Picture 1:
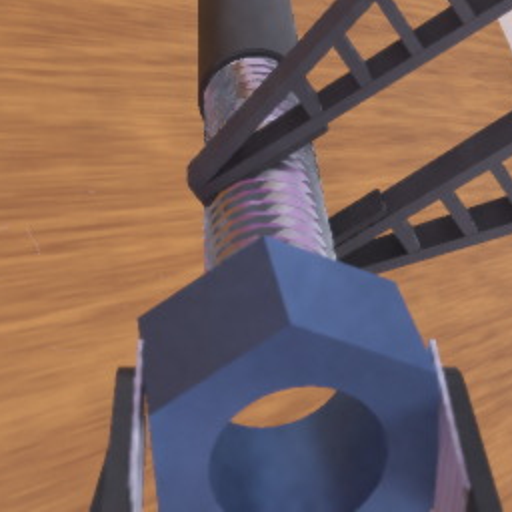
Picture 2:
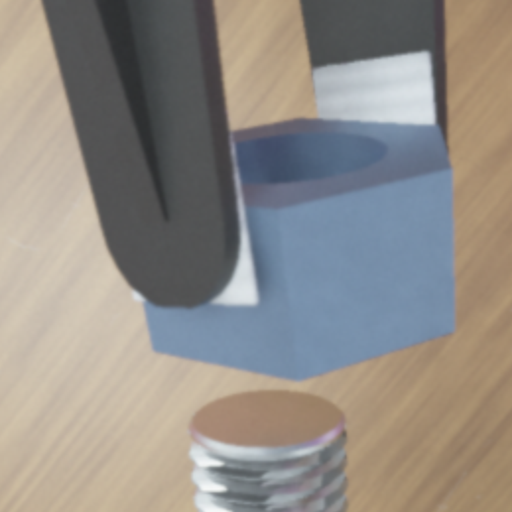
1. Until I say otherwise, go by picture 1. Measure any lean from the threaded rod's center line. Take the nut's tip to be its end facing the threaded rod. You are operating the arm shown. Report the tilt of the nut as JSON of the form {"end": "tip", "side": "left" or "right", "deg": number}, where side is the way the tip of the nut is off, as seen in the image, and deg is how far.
{"end": "tip", "side": "left", "deg": 7}

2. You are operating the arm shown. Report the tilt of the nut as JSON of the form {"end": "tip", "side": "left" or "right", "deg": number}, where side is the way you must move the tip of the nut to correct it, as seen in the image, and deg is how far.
{"end": "tip", "side": "right", "deg": 7}

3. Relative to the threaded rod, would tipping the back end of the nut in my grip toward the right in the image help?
No

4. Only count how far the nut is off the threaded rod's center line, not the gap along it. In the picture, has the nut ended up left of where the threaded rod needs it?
Yes

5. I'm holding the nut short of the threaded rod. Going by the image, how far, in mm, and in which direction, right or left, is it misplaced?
1.0 mm, left

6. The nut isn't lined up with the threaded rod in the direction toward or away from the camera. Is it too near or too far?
Too near

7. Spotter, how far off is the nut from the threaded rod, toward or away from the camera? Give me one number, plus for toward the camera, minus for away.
+5.6 mm
